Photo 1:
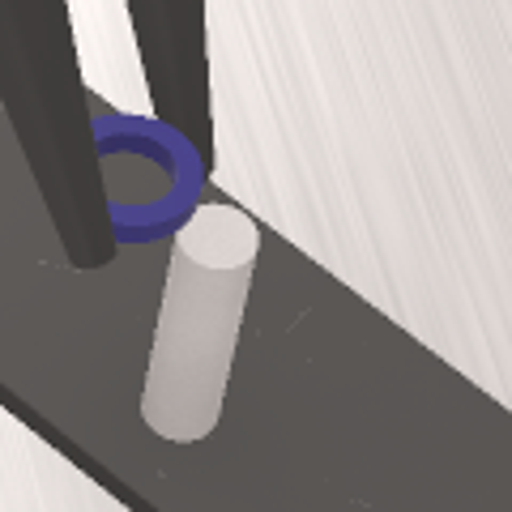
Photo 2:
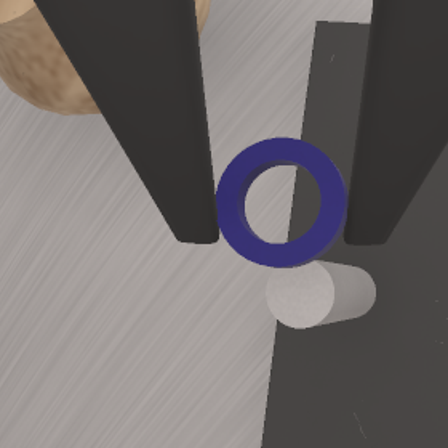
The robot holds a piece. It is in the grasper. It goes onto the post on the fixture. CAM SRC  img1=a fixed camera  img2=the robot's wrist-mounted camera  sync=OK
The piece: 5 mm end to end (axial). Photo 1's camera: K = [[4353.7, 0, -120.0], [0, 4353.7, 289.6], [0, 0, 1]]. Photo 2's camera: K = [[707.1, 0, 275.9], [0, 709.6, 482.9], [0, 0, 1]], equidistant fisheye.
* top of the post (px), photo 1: (217, 236)
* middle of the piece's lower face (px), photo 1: (126, 188)
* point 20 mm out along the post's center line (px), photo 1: (235, 158)
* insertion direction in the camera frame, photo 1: [-0.07, 0.59, 0.80]
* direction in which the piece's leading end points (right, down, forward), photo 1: [-0.06, 0.63, 0.77]
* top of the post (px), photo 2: (299, 293)
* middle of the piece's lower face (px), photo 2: (284, 205)
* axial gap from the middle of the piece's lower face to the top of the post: 1.7 mm
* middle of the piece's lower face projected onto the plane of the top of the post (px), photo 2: (287, 206)
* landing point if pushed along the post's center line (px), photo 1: (125, 194)
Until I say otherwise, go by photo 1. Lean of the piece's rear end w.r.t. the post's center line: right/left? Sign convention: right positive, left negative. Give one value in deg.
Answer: -1
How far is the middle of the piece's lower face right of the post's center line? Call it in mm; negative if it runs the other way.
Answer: -15.6
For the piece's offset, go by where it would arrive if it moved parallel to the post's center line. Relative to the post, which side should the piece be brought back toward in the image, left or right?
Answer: Right
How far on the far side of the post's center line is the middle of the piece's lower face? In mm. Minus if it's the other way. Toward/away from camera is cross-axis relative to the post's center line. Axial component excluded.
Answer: 4.6
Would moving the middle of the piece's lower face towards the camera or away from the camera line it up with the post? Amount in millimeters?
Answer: 4.6 mm towards
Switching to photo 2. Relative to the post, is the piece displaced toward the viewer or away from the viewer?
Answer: Away from the viewer
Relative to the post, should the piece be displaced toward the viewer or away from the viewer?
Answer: Toward the viewer
